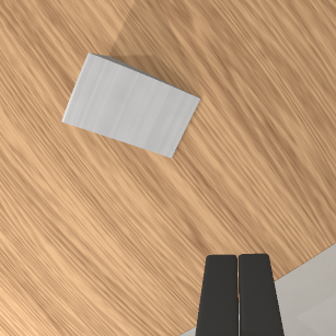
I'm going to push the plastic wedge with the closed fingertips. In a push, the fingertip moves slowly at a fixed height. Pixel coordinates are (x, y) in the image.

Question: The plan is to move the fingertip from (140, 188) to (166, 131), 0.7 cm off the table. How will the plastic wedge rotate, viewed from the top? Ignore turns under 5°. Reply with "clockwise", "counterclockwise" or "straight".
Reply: counterclockwise

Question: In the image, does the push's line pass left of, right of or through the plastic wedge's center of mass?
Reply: Right of it

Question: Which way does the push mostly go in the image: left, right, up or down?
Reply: up
